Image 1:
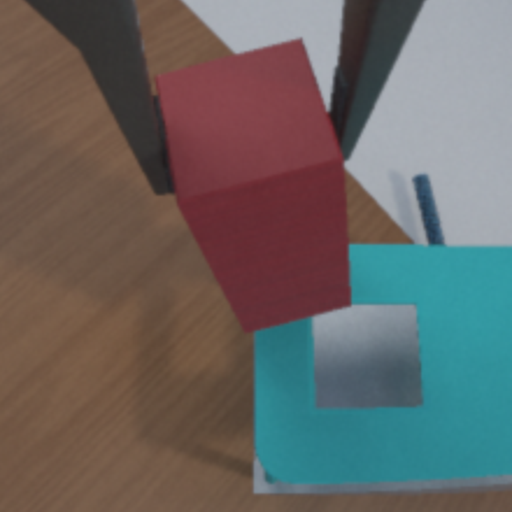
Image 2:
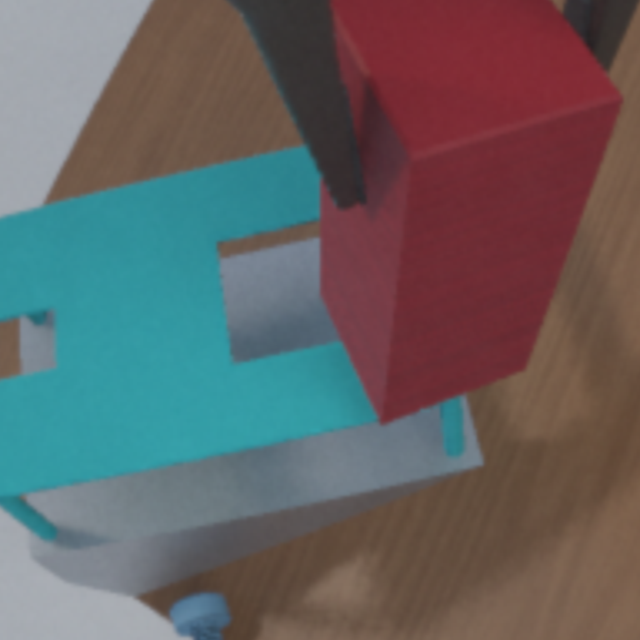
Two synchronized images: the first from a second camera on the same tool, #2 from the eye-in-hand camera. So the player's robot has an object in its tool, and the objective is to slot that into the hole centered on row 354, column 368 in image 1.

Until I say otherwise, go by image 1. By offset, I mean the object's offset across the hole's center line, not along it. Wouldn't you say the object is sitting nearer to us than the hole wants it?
No

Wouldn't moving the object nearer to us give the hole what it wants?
Yes

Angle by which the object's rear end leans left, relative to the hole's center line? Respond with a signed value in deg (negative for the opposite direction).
8

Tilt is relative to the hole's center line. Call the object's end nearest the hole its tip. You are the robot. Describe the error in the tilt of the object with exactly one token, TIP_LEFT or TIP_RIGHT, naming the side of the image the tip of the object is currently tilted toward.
TIP_RIGHT

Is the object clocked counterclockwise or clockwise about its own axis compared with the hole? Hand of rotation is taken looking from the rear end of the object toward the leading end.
counterclockwise

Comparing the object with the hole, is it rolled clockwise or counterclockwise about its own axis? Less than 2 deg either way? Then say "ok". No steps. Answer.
counterclockwise
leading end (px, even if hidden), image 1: [286, 271]
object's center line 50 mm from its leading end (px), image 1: [263, 189]
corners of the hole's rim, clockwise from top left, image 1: [312, 303], [416, 302], [424, 405], [315, 408]
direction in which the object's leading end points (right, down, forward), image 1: [0.14, 0.39, 0.91]
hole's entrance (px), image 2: [293, 283]
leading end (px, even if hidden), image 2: [421, 333]
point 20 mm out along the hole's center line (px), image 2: [276, 232]
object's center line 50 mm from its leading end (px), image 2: [447, 179]
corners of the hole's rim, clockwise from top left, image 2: [215, 239], [351, 209], [378, 330], [231, 363]
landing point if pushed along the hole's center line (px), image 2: [423, 351]
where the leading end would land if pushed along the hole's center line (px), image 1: [285, 281]

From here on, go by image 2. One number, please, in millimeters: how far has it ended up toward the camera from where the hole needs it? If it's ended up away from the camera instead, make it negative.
+23.5 mm

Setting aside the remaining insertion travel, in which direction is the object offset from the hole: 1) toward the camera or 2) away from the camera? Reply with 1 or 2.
1
